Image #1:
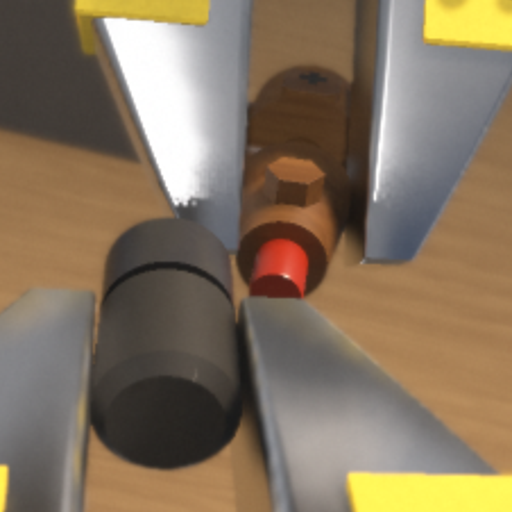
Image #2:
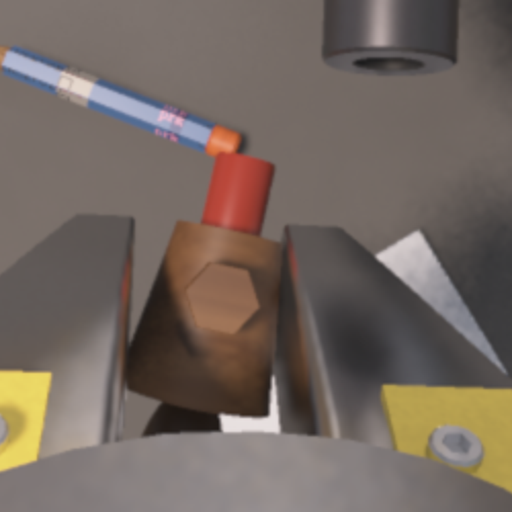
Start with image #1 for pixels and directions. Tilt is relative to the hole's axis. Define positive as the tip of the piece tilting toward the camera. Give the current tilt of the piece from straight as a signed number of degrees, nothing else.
2
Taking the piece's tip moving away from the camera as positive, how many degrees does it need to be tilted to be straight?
2°
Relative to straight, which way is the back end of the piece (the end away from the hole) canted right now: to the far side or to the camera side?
Far side
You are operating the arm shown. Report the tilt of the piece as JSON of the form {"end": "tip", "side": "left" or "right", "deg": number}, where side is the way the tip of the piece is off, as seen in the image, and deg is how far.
{"end": "tip", "side": "left", "deg": 10}
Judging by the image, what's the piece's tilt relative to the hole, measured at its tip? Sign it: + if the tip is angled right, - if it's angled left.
-10°
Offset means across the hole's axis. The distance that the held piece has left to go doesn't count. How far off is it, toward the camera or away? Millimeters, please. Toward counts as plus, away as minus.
-11.1 mm
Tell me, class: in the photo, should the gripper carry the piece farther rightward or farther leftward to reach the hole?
It should carry it farther leftward.
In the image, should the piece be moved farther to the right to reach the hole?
No
